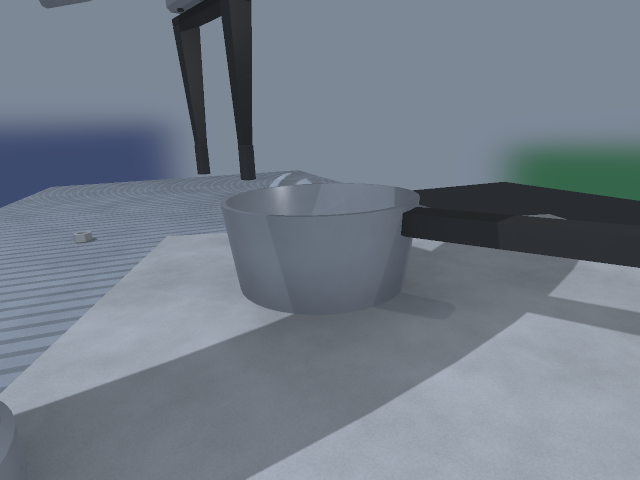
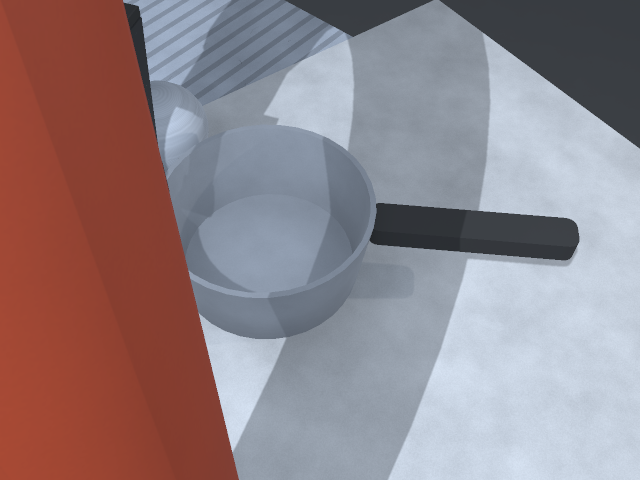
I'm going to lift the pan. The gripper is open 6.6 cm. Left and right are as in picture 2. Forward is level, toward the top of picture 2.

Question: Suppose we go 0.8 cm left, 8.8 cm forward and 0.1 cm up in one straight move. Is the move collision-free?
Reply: Yes.
